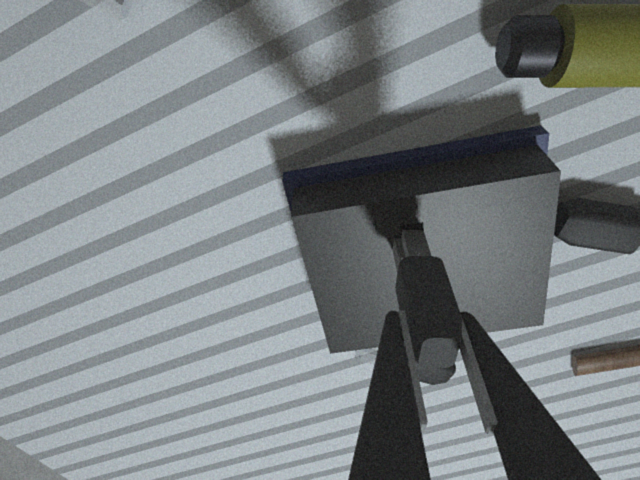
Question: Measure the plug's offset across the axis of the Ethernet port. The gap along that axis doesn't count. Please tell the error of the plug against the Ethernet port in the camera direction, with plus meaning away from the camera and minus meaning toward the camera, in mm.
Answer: +1.6 mm

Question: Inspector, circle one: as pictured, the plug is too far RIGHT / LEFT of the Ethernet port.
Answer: Left

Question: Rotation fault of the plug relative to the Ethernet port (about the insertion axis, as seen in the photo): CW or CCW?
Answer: CW
